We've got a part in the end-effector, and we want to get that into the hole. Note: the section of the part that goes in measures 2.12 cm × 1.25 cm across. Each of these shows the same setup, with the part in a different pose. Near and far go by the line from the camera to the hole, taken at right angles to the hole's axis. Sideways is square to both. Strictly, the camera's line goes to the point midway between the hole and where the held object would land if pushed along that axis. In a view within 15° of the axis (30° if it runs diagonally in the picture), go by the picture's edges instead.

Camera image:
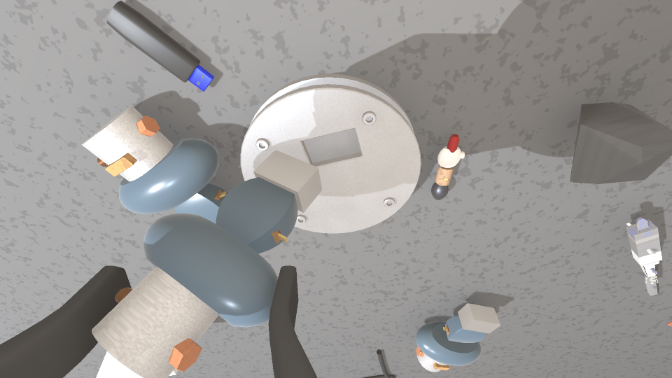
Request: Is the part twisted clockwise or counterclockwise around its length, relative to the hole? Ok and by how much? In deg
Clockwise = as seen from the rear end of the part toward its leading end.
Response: Clockwise, 14 degrees
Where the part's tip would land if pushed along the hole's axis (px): [302, 154]

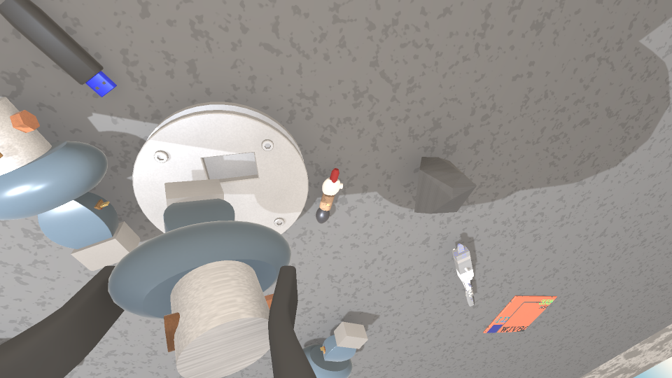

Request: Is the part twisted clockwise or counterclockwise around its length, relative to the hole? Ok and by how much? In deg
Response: Clockwise, 12 degrees
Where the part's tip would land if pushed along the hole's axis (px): [195, 181]

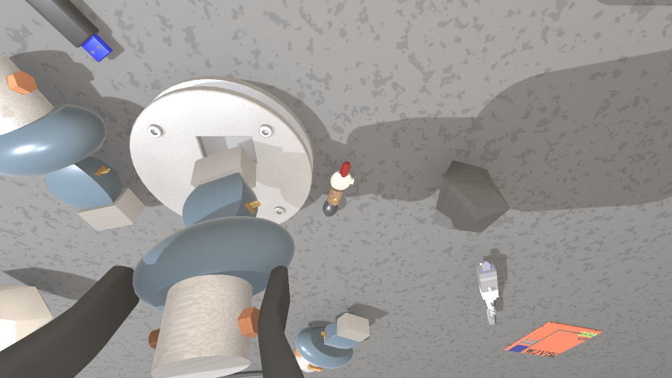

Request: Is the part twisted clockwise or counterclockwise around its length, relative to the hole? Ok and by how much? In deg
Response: Counterclockwise, 17 degrees
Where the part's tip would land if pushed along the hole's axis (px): [229, 156]
